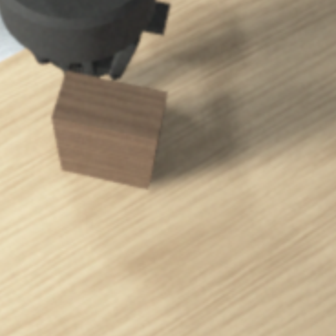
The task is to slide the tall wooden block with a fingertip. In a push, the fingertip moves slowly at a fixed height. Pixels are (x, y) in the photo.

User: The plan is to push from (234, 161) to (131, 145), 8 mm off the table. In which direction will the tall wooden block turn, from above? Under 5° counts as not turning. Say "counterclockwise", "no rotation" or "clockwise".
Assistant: counterclockwise
